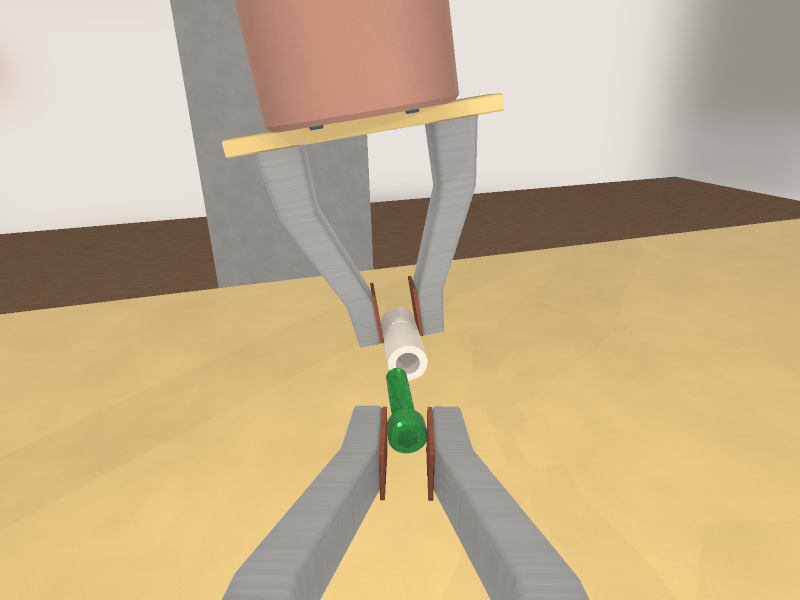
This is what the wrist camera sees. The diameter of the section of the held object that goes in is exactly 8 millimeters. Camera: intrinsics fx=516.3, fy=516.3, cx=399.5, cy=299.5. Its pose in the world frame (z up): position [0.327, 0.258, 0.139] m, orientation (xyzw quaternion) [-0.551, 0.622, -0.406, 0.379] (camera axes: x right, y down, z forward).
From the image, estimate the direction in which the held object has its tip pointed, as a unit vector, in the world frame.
[1.00, 0.00, -0.01]

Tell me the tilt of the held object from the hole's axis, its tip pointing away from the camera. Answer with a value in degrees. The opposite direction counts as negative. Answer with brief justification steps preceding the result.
If it were straight, the held object would be seen about 31° from end-on
It's seen about 31° from end-on
Its tail end leans 31 - 31 = 0°
Answer: 0

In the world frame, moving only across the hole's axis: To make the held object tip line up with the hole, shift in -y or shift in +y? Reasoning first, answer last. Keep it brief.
Move right ≈ 5.3 mm, along [0.00, -0.99, 0.16]
Move away from the camera ≈ -0.6 mm, along [-0.01, -0.16, -0.99]
y: 5.3 × -0.99 + -0.6 × -0.16 = -5.2 mm
Answer: -y

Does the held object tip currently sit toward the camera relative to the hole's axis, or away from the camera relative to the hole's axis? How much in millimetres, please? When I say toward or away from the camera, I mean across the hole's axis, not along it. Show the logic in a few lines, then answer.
Tip at [396, 376], hole at [407, 363]
Gap along the axis ≈ 6.5 mm
Pushed straight in, it lands at [394, 367]
Its miss has a component of 1.3 px away from the camera
Scale that way ≈ 2.26 px/mm
Offset = 1.3 / 2.26 = 0.6 mm
Answer: 0.6 mm away

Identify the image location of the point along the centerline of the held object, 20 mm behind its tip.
[402, 406]

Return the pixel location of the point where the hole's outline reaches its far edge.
[410, 373]

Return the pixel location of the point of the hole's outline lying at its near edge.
[405, 353]

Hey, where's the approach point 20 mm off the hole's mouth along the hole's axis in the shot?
[414, 391]

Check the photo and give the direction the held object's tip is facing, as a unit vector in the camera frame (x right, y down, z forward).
[-0.10, -0.37, 0.92]

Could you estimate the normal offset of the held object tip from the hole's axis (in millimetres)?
5.4
